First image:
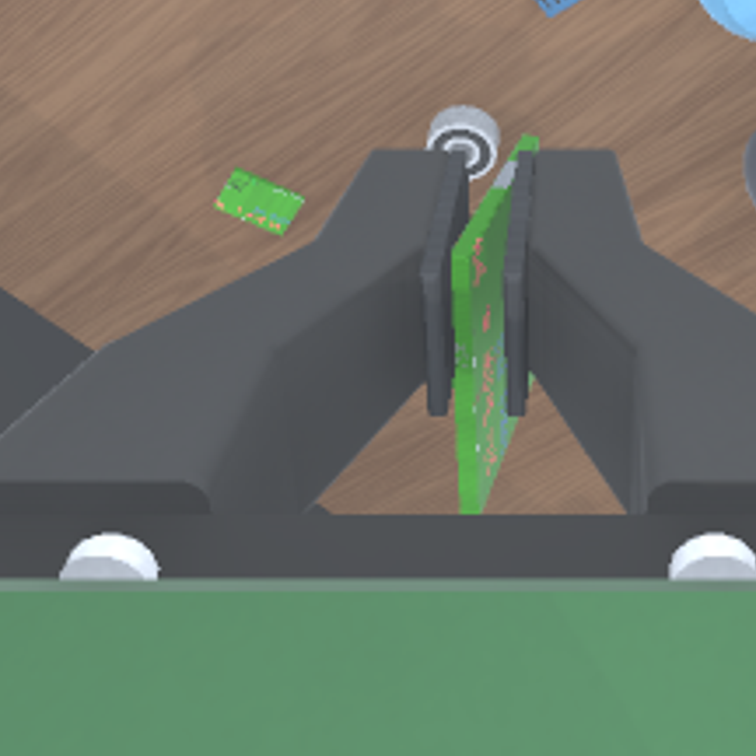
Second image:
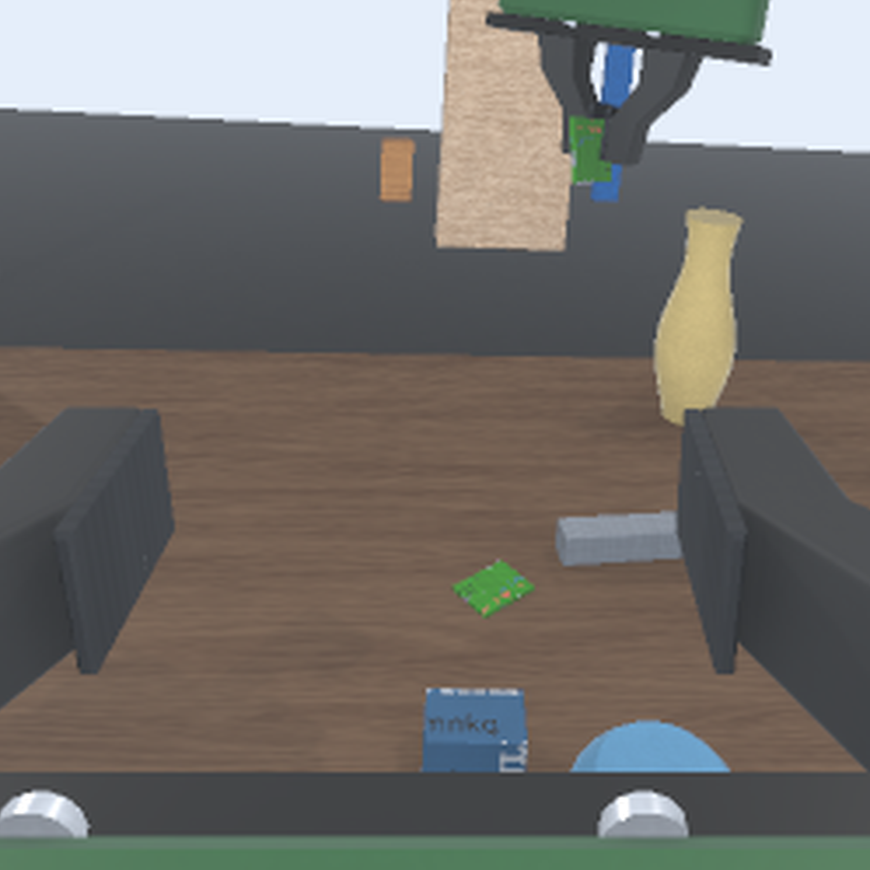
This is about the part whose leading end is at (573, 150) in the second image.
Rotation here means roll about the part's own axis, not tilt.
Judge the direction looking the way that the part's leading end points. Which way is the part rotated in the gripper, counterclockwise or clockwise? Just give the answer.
Clockwise
